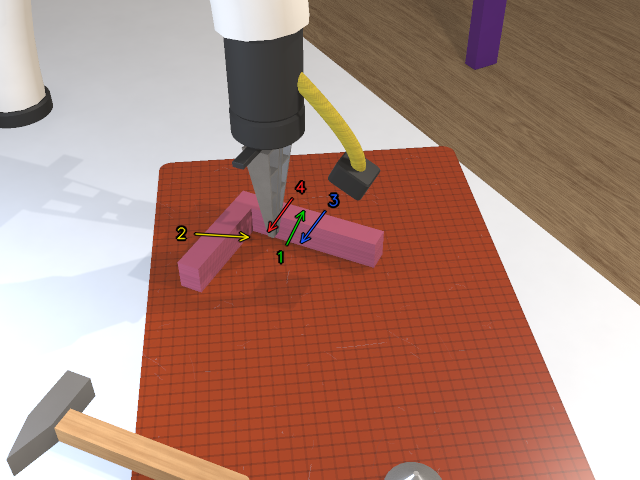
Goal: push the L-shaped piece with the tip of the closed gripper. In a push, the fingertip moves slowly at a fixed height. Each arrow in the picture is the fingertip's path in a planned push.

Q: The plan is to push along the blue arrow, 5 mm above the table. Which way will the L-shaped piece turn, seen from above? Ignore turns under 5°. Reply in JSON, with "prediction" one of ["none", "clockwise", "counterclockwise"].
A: {"prediction": "clockwise"}
